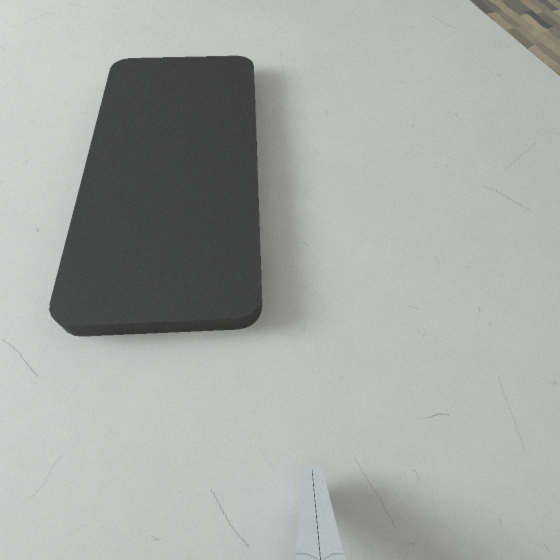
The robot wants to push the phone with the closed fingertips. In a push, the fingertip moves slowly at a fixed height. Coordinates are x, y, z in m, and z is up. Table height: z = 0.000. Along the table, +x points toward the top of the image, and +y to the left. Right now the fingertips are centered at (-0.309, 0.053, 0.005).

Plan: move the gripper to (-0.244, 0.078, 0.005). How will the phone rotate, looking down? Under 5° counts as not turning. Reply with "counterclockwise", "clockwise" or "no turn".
no turn

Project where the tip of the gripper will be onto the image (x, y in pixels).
(235, 283)
